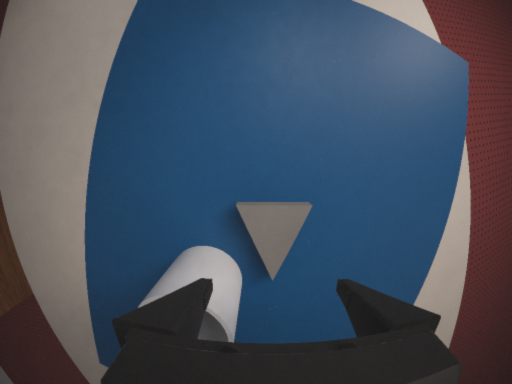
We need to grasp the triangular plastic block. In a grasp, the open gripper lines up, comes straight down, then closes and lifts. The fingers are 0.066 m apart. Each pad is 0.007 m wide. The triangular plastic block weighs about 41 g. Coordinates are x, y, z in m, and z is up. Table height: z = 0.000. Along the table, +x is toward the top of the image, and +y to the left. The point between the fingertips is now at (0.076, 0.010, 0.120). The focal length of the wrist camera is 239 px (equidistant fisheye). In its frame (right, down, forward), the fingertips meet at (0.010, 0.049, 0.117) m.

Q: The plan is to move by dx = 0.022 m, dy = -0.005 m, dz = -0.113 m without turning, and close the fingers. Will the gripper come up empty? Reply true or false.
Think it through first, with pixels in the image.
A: Open fingertips: (239, 203) and (308, 204)
Their height above the table: 0.007 m
Way in: a finger hits the triangular plastic block at (311, 207).
Answer: true

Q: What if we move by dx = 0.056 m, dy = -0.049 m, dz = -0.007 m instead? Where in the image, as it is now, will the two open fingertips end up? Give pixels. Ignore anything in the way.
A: (309, 176) and (418, 180)

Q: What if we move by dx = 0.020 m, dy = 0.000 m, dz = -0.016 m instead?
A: (216, 238) and (332, 240)
